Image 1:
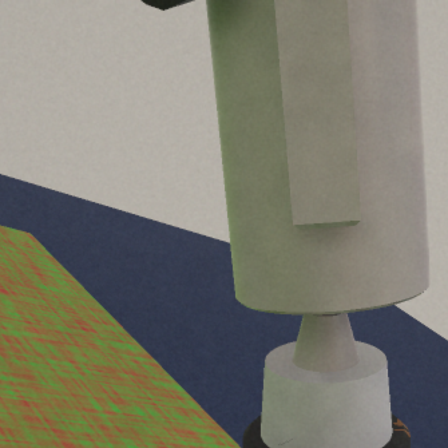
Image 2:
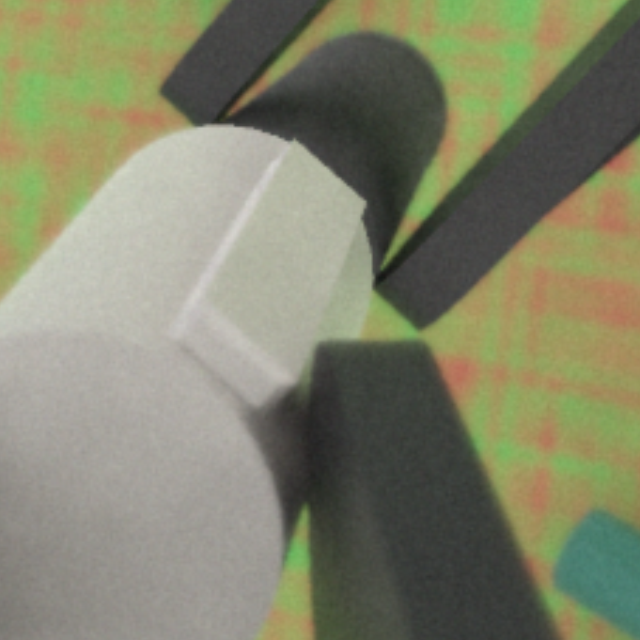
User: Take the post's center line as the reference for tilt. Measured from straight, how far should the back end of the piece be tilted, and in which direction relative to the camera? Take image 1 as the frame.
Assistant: 4°, toward the camera
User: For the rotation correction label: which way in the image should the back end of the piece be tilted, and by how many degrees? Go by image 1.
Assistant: Right, 4°
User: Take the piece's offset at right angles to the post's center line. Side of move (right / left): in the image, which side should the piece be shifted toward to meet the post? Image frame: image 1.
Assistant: Left
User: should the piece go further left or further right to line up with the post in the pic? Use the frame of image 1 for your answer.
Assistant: further left
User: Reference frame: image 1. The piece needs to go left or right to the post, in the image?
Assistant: Left
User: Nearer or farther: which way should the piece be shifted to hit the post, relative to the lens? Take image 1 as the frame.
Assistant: Farther
